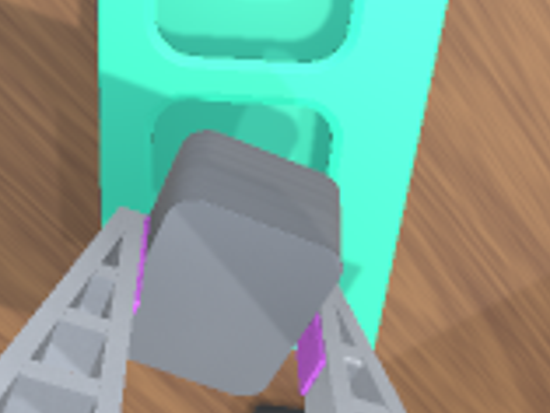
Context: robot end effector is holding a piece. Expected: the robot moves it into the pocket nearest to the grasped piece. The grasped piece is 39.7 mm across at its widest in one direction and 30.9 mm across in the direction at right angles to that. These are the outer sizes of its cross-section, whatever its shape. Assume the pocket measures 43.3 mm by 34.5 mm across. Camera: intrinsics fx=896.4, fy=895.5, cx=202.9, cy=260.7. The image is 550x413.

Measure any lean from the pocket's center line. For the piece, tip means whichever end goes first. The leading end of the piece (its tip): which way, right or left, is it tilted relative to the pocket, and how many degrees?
Right, 5°
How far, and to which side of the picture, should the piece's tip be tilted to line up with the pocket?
5° to the left
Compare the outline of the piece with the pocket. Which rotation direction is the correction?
Counterclockwise
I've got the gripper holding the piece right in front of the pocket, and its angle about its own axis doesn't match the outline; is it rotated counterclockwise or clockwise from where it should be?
It's rotated 19° clockwise from where it should be.
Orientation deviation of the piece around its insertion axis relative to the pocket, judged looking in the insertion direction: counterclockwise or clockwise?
clockwise
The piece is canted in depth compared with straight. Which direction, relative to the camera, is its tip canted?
Toward the camera
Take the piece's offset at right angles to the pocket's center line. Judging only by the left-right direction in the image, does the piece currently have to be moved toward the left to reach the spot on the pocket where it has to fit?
No
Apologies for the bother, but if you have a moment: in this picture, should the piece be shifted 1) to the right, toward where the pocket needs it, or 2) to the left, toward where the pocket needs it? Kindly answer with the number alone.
1
